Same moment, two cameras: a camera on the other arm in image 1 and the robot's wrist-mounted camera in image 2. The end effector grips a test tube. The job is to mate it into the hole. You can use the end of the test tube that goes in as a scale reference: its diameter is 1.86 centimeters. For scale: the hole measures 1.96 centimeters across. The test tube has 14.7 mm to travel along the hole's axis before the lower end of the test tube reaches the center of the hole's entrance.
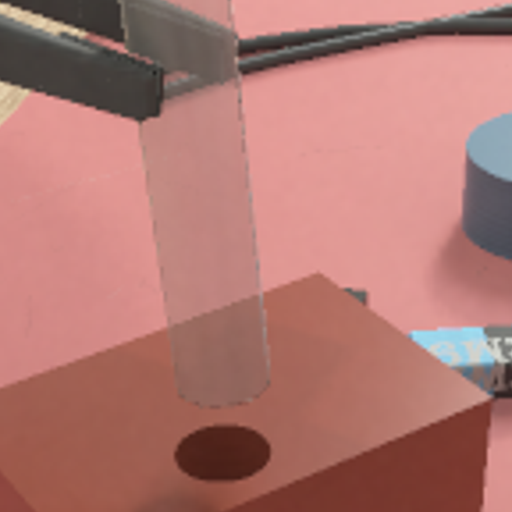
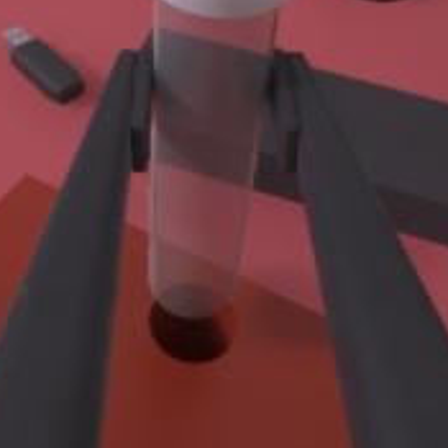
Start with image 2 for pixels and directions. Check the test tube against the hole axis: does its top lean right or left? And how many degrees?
left, 3 deg
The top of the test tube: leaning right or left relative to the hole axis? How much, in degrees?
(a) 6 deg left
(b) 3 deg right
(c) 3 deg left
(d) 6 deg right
c
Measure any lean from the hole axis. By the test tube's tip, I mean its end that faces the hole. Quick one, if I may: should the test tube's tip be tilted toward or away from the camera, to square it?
Toward
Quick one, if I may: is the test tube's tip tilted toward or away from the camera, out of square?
Away
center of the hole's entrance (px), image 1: (222, 452)
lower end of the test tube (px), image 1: (224, 387)
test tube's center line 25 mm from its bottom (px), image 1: (209, 266)
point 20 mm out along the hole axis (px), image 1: (217, 368)
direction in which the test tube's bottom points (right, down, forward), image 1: [0.11, 0.79, 0.60]
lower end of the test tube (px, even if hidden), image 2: (192, 277)
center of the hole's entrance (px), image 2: (193, 321)
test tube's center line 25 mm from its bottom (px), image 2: (199, 206)
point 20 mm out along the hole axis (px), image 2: (204, 262)
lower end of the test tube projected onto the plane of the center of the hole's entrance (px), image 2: (185, 320)
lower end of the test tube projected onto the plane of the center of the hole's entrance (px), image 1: (228, 448)
